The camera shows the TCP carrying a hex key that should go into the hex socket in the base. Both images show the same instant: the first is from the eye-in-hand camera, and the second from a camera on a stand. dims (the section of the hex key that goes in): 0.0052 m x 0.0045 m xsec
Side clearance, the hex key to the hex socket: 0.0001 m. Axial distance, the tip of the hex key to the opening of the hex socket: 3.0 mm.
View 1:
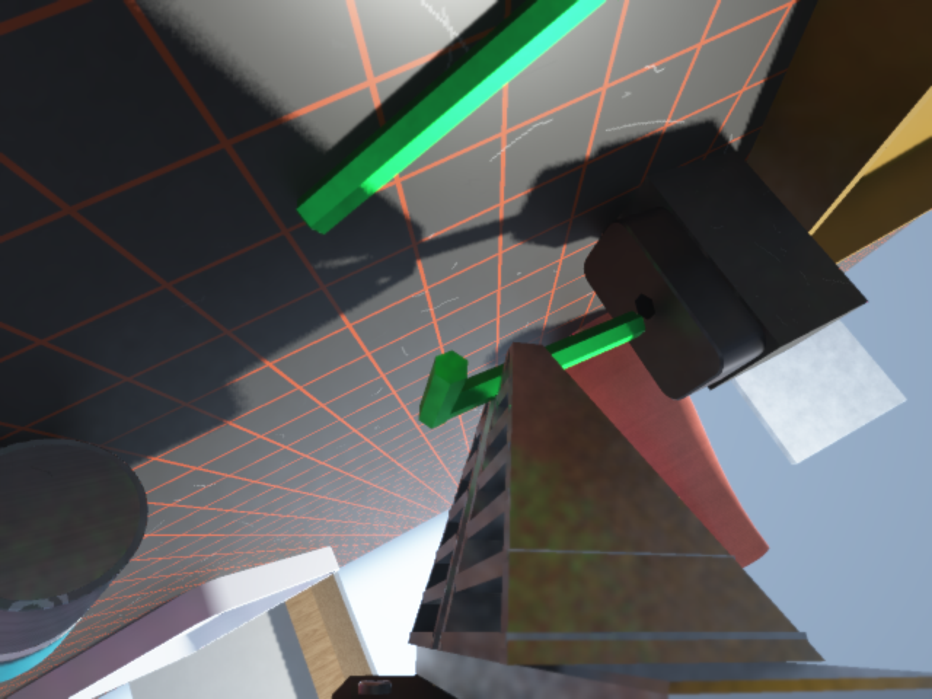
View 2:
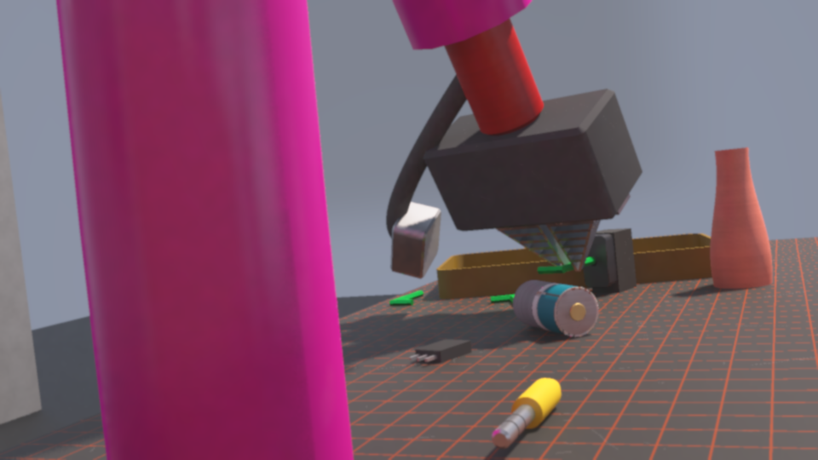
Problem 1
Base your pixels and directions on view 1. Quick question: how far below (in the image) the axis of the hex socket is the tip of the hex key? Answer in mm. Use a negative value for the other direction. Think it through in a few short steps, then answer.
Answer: Tip at [636, 322], hex socket at [644, 306]
Gap along the axis ≈ 3.0 mm
Pushed straight in, it lands at [648, 318]
Its miss has a component of 11.8 px down in the image
Scale that way ≈ 5.19 px/mm
Offset = 11.8 / 5.19 = 2.3 mm
So: +2.3

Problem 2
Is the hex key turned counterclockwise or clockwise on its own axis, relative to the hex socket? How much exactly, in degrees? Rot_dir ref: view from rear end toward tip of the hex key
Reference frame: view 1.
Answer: Counterclockwise, 1°

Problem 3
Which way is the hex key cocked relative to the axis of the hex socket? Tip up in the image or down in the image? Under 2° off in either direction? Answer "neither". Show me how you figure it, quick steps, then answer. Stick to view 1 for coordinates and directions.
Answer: Tip at [636, 322]
30 mm back along its center line: [505, 378]
If it were straight, that would be at [505, 378]
The difference has a component of 0.0 px down in the image
At about 5.91 px/mm, that's 0.0 / 5.91 = 0.0 mm
Its rear end leans asin(0.0 / 30) = 0° that way
So: neither
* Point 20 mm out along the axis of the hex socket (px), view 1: [562, 340]
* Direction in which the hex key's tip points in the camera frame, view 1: [0.86, -0.33, 0.38]
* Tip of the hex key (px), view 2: [592, 260]
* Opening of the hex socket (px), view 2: [593, 262]
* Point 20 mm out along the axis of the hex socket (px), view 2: [579, 267]
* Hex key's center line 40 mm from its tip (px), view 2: [563, 268]
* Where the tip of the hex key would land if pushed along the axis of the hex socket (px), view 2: [594, 259]
